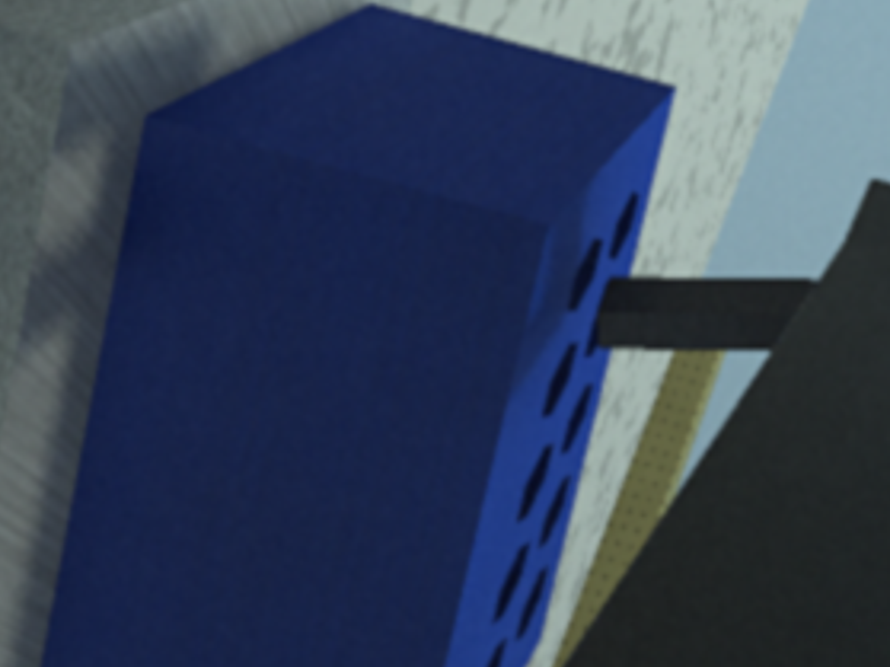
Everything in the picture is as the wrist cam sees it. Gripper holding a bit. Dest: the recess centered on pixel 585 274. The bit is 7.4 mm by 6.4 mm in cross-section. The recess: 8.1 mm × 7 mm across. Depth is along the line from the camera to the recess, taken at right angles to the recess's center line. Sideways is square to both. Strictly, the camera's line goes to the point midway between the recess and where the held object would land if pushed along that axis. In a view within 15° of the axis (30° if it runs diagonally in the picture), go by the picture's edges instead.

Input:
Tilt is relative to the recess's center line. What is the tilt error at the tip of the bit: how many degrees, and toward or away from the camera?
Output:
8.5° away from the camera
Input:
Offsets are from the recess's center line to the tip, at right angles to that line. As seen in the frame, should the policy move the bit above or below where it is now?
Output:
Above
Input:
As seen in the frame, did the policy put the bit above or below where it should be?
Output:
Below
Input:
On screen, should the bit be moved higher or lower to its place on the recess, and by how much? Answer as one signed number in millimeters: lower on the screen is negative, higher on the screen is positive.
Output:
+3 mm
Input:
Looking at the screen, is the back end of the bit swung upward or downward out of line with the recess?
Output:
upward
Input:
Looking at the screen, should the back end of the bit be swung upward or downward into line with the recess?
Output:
downward
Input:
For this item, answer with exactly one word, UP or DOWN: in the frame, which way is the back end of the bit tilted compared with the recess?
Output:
UP
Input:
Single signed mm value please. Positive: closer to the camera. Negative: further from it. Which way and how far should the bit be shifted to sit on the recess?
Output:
-5
